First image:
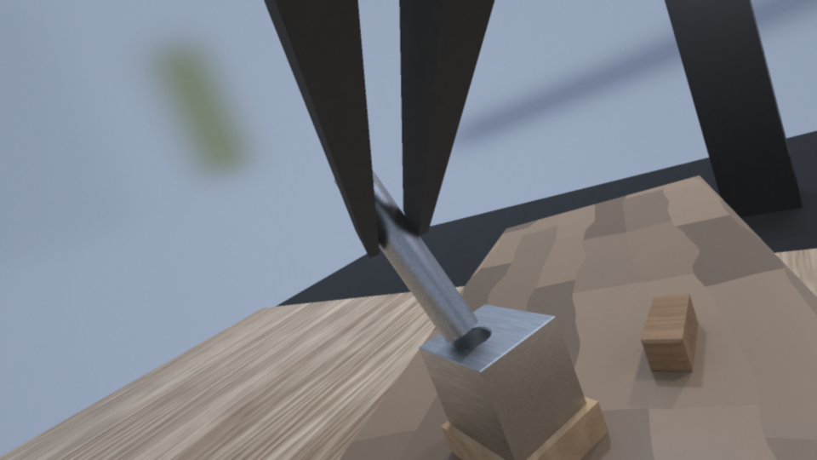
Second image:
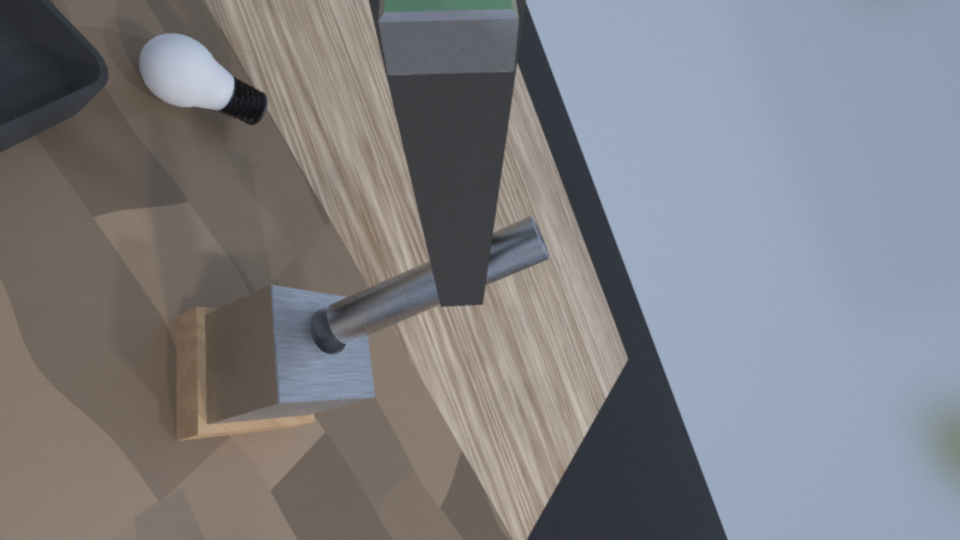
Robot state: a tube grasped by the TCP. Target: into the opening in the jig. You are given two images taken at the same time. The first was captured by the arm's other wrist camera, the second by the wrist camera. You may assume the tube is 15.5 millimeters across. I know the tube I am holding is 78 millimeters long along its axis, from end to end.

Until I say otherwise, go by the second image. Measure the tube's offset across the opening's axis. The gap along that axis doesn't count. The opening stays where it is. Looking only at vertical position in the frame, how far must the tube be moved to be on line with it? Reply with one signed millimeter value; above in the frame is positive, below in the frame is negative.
-1.1 mm
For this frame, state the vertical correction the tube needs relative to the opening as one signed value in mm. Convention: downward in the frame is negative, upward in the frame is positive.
-1.1 mm
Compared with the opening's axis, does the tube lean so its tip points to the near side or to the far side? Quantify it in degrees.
near side, 16 deg
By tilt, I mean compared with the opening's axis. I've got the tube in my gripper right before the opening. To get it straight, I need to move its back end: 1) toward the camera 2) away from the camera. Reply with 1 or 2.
1
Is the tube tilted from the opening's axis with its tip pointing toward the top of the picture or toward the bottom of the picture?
down
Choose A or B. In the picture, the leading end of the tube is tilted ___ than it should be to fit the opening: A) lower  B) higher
A
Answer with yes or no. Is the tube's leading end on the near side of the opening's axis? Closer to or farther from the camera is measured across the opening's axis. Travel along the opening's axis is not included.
no
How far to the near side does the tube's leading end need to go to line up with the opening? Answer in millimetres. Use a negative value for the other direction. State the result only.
2.2
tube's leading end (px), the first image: [461, 330]
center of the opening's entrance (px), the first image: [471, 337]
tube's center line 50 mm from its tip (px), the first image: [389, 227]
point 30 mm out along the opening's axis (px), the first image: [444, 269]
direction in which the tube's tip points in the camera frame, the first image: [0.58, 0.82, -0.02]
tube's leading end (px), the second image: [340, 323]
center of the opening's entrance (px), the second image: [329, 331]
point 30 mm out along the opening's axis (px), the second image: [392, 307]
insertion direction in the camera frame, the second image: [-0.83, 0.31, 0.46]
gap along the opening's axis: 4.0 mm
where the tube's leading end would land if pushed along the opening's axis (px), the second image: [332, 326]
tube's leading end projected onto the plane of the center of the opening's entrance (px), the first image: [465, 339]
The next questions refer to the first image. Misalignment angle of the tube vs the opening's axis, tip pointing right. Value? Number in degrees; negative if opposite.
14
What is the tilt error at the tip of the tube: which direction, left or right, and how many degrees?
Right, 14°
